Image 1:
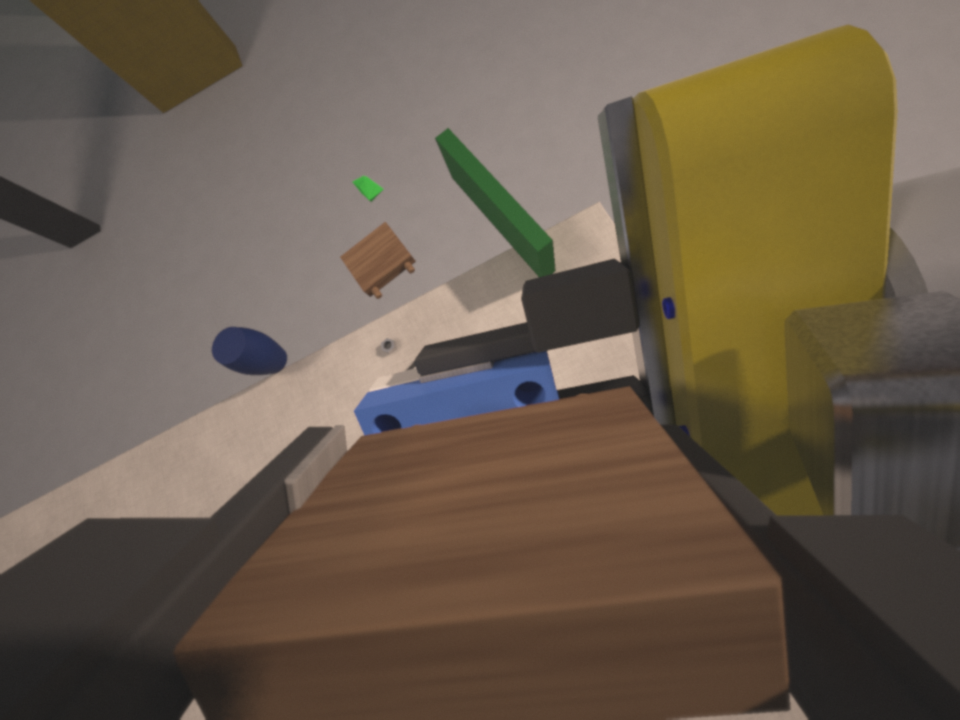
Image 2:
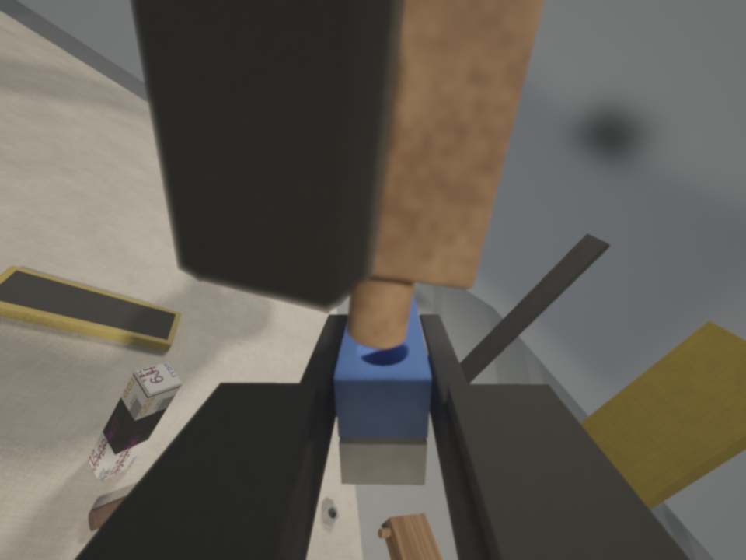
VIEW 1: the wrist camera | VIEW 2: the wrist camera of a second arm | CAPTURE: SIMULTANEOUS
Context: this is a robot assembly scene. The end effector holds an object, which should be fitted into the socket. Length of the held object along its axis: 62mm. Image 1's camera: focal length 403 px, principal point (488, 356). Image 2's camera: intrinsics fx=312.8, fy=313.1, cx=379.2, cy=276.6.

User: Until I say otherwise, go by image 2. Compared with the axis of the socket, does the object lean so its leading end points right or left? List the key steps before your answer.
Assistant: Leading end at (383, 277)
30 mm back along its center line: (408, 90)
If it were straight, that would be at (382, 88)
The difference has a component of 26.5 px right
At about 6.69 px/mm, that's 26.5 / 6.69 = 4.0 mm
Its rear end leans asin(4.0 / 30) = 8° that way, so its leading end points left
Answer: left

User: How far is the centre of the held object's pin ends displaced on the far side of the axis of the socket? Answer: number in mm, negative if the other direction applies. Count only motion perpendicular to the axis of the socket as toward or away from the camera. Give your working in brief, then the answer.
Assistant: Image 2: leading end at (383, 277), socket at (383, 299)
Image 1: leading end at (499, 422), socket at (456, 412)
Let g be the gap along the axis, d the offset away from image 2's camera, and s the offset to the right in image 2
s ≈ -0.1 mm
In image 2 it looks 4.2 mm out along the axis: 0.91 g + 0.42 d = 4.2
In image 1 it looks 10.9 mm across the axis (right is positive): -0.86 d - 0.51 s = 10.9
Solving: g = 10.4 mm, d = -12.6 mm
Answer: -12.6

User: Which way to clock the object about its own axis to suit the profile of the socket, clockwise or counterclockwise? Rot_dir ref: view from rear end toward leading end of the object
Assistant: counterclockwise

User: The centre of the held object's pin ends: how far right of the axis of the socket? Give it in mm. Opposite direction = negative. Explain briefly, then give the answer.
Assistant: Leading end at (383, 277), socket at (383, 299)
Gap along the axis ≈ 10.3 mm
Pushed straight in, it lands at (383, 326)
Its miss has a component of 0.5 px left
Scale that way ≈ 4.69 px/mm
Offset = 0.5 / 4.69 = 0.1 mm
Answer: -0.1

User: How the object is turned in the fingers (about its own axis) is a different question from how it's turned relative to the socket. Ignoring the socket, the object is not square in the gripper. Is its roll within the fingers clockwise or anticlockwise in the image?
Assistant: Anticlockwise

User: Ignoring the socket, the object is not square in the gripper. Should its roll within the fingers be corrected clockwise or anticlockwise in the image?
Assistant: Clockwise

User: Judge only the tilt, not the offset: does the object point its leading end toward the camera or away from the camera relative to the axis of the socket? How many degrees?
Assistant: 0°
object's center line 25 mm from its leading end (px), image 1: (491, 476)
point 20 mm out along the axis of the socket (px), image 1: (444, 455)
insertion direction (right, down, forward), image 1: [0.05, -0.37, 0.93]
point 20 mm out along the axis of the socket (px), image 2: (383, 212)
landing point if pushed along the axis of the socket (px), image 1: (500, 402)
